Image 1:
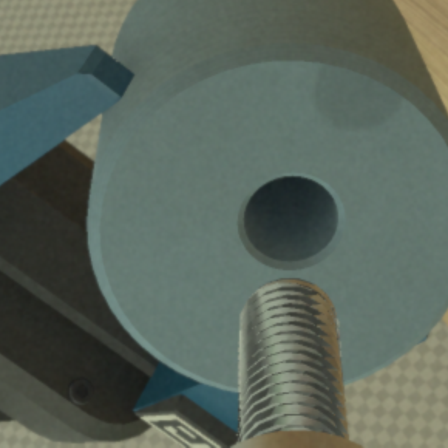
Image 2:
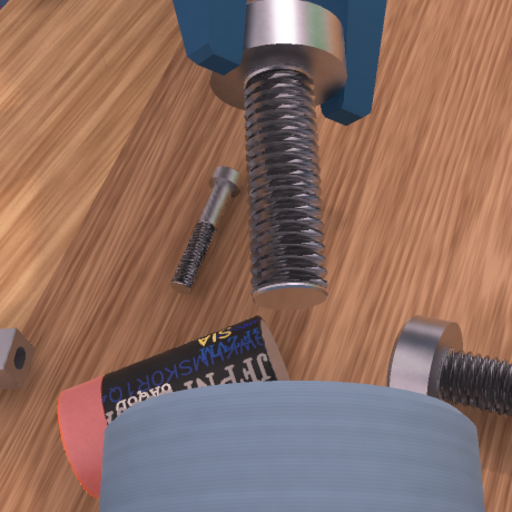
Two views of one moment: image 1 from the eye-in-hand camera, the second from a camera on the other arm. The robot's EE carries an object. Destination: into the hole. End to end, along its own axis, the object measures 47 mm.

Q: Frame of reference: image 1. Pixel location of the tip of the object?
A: [288, 318]

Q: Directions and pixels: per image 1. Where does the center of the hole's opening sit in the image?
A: [291, 222]

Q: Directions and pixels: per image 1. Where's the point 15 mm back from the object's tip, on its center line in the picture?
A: [291, 391]

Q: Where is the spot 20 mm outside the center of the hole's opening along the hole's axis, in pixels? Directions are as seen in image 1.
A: [303, 299]

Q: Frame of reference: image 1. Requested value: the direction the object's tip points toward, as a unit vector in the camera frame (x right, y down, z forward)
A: [0.00, -0.32, 0.95]

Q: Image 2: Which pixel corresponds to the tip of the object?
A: [290, 299]

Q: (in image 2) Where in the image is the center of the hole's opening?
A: [286, 429]

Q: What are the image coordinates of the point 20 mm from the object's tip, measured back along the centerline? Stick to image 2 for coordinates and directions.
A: [283, 178]

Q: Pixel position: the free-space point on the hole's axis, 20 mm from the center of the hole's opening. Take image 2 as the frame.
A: [284, 299]

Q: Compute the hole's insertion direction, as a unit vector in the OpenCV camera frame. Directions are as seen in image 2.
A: [0.00, 0.90, -0.44]

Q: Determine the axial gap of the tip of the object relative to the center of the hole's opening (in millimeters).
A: 18.8

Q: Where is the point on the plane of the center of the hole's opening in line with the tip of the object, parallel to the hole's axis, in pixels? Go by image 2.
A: [292, 424]

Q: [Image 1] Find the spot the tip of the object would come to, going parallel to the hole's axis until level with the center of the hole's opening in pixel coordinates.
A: [279, 244]

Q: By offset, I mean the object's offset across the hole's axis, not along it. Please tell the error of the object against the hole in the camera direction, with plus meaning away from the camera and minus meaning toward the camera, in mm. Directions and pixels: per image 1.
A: +3.1 mm

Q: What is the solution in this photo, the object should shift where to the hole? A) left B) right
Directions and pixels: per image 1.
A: B

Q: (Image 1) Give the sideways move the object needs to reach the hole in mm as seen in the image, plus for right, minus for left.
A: +2.1 mm

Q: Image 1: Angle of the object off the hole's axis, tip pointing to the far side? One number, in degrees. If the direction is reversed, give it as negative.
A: 0

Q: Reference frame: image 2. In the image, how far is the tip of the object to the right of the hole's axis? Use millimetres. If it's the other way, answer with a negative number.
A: 0.9

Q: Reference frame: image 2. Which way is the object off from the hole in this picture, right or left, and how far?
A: Right, 0.9 mm
